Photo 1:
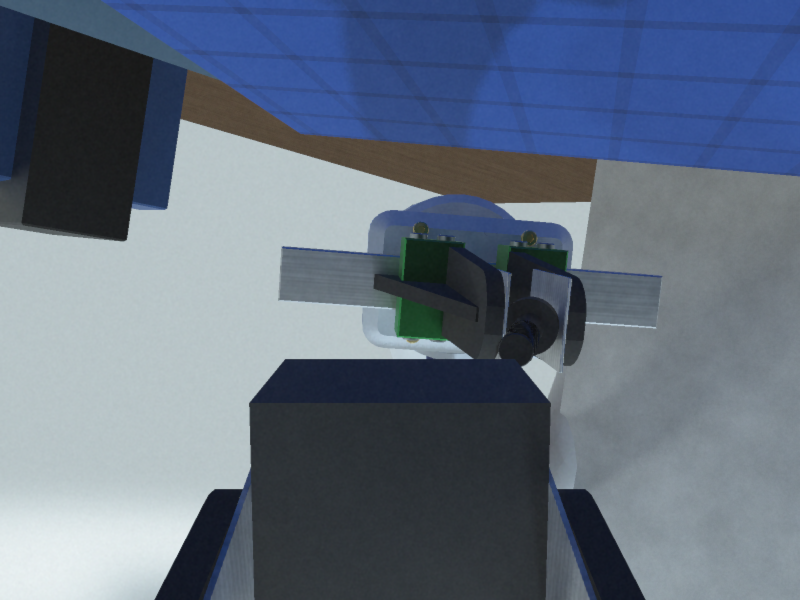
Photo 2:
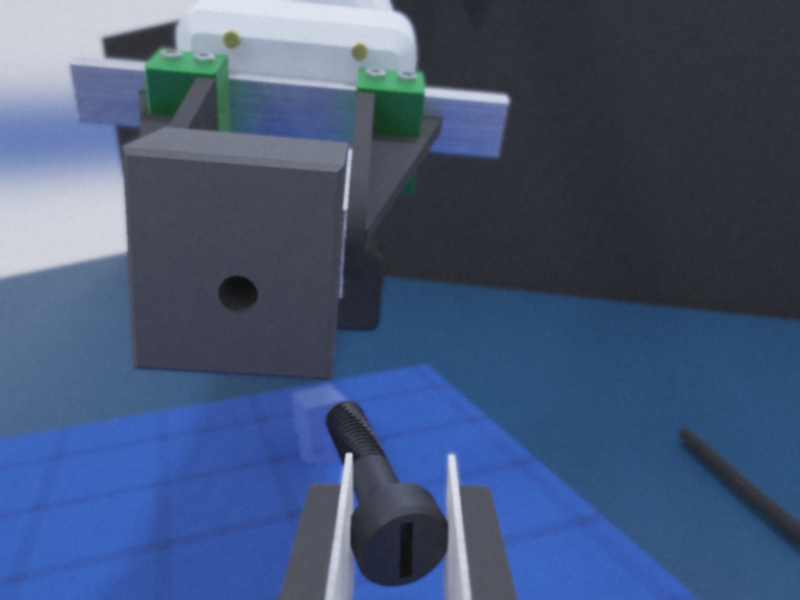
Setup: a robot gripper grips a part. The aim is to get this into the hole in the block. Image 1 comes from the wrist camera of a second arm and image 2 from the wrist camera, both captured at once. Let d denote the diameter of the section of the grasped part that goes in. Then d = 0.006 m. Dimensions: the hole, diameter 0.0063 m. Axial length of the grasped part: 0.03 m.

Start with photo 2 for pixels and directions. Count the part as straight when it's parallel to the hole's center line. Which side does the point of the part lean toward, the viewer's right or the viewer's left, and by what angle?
The viewer's left, 15.4°

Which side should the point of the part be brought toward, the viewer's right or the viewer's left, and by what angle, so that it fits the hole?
The viewer's right, 15.4°

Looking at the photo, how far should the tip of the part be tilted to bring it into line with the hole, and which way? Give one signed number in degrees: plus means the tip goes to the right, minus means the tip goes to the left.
15.4°

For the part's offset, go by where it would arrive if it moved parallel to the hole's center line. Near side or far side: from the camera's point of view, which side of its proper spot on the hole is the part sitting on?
Far side

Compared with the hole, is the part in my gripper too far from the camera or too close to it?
It's too far from the camera.

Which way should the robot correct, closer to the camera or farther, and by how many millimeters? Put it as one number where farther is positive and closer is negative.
-10.0 mm

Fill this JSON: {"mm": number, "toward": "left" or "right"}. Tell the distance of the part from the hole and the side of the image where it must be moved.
{"mm": 20.2, "toward": "left"}
